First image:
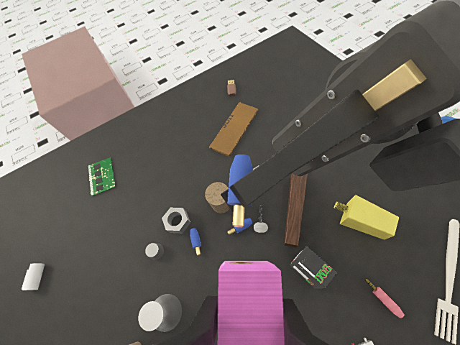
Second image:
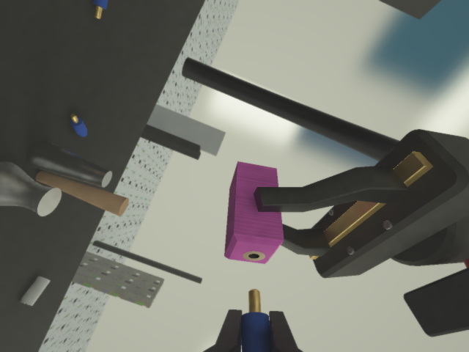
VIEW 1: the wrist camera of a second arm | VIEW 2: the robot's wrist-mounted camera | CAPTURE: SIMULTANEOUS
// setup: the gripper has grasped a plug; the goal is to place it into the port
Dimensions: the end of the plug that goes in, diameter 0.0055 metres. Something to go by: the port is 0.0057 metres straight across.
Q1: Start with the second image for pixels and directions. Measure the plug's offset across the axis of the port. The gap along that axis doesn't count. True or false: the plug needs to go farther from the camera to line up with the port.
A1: False

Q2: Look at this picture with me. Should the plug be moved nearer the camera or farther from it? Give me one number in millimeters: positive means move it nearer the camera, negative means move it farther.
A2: +1.4 mm

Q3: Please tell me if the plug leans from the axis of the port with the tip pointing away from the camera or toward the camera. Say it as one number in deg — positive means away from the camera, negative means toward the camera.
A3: 4

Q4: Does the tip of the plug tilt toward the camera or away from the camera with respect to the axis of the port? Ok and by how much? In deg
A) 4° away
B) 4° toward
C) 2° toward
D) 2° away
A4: A

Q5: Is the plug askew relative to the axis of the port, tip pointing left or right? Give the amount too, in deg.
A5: Left, 2°
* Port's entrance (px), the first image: [241, 262]
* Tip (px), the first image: [238, 227]
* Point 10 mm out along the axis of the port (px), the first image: [241, 240]
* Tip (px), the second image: [254, 290]
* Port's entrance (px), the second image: [253, 256]
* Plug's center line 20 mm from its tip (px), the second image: [256, 340]
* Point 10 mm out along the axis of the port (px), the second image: [254, 276]
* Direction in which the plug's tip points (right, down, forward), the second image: [0.02, -0.69, 0.72]
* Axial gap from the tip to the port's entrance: 16.2 mm
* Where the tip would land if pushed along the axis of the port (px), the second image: [253, 257]
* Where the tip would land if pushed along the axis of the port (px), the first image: [238, 262]
